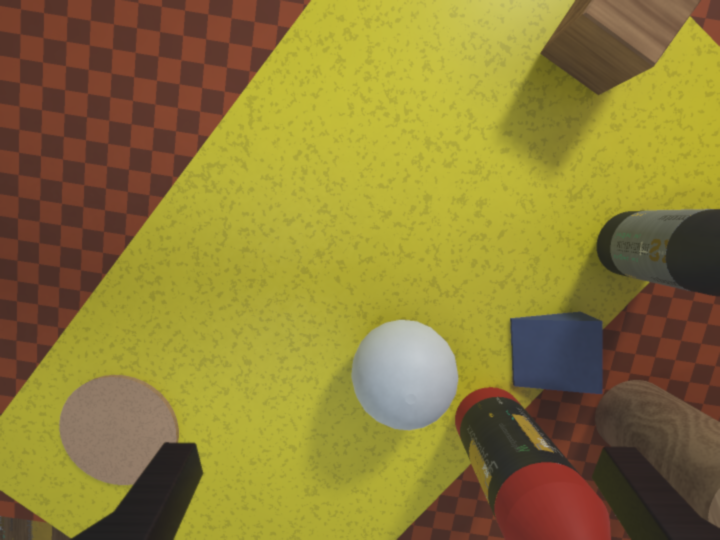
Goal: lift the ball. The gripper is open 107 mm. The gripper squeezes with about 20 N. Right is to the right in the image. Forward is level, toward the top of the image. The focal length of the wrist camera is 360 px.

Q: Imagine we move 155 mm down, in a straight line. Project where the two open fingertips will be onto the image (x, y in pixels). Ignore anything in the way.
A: (299, 310) and (453, 311)

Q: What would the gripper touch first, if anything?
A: Nothing
